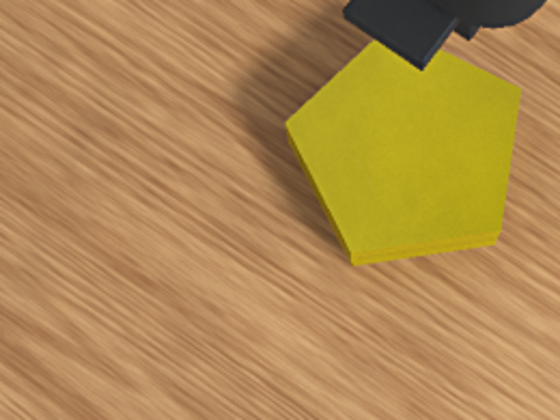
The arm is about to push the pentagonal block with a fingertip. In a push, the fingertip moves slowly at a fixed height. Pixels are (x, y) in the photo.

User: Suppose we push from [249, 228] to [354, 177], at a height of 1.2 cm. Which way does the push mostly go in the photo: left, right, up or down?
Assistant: right

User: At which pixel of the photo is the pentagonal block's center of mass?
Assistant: [408, 152]

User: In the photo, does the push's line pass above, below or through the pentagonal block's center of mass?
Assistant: Through it

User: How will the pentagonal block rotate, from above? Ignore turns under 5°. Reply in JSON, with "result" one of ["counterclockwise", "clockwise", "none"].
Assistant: {"result": "none"}
